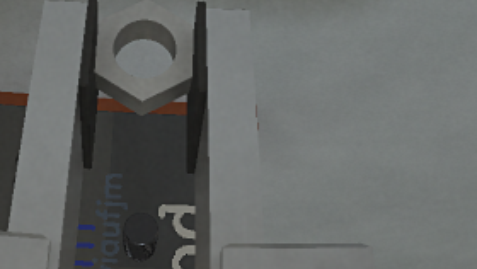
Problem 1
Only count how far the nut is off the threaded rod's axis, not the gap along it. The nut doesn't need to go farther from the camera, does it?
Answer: No, it doesn't.

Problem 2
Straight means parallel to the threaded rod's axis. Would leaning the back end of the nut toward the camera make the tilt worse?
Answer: Yes

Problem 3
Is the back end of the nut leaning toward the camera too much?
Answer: Yes

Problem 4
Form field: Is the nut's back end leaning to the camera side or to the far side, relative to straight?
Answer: The back end leans 6° to the camera side.

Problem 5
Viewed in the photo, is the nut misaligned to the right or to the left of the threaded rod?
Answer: Left
